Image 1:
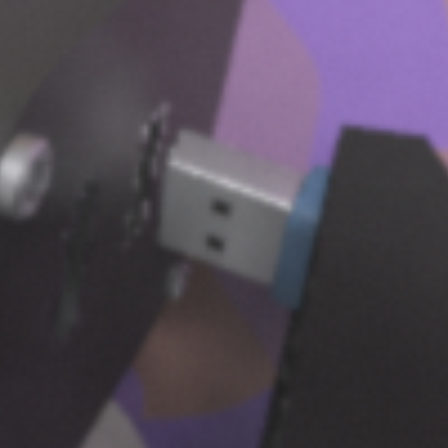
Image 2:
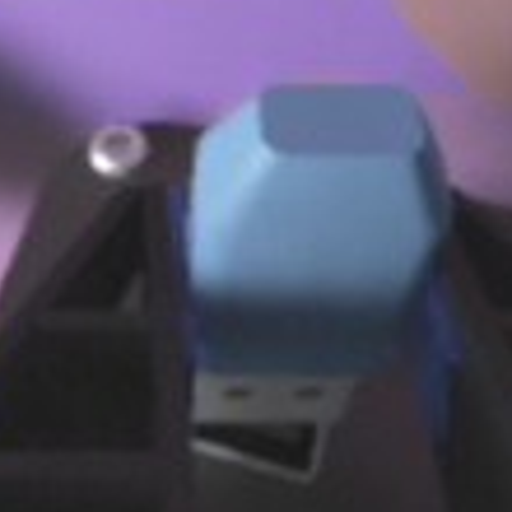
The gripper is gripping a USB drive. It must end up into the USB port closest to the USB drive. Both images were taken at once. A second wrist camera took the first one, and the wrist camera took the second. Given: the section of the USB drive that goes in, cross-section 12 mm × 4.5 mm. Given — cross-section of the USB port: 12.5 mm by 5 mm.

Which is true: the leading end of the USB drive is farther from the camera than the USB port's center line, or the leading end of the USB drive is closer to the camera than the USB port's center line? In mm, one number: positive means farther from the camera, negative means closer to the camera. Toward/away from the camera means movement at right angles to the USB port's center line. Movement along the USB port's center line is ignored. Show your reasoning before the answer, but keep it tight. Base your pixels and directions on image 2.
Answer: Image 2: tip at (262, 394), USB port at (237, 422)
Image 1: tip at (169, 187), USB port at (144, 177)
Let g be the gap along the axis, d the offset away from image 2's camera, and s the offset to the right in image 2
s ≈ 1.4 mm
In image 2 it looks 2.5 mm out along the axis: 0.4 g + 0.92 d - 0.02 s = 2.5
In image 1 it looks 2.4 mm out along the axis: 0.98 g + 0.17 d + 0.12 s = 2.4
Solving: g = 1.9 mm, d = 1.9 mm
Answer: 1.9
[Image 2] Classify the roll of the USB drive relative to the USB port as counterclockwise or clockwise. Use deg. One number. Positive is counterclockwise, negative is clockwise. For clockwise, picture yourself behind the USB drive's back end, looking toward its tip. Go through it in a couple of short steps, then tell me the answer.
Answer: Across its tip, its midline runs from (186, 394) to (338, 394)
Matched to the USB port, that would run from (189, 371) to (337, 418)
So it's rolled about 19° counterclockwise
Answer: 19
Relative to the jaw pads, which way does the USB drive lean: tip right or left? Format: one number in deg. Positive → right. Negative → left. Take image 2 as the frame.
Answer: 0
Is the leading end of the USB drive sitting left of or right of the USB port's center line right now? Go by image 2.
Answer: Right
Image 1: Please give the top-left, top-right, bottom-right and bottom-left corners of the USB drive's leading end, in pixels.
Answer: (184, 127), (174, 210), (156, 243), (164, 160)
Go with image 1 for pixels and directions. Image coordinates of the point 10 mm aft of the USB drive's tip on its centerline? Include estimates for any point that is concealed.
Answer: (270, 225)
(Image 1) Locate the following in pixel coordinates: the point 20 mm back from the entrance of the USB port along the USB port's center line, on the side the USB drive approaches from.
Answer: (353, 249)
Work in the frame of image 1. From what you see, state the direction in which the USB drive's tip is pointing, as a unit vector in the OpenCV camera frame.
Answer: [-0.94, -0.35, 0.03]
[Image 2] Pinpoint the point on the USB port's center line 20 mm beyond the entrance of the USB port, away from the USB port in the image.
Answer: (262, 300)
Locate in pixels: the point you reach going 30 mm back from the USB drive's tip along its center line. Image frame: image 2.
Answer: (318, 193)
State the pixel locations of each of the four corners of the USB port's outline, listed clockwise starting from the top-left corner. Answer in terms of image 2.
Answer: (170, 371), (322, 417), (308, 476), (152, 427)
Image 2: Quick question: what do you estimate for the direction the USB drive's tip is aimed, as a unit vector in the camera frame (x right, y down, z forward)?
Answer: [0.00, 0.59, 0.80]
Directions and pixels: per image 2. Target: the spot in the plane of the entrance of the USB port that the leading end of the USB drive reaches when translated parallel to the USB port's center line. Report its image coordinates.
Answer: (259, 405)
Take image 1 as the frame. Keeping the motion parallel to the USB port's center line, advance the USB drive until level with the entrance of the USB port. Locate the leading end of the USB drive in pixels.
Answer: (149, 180)
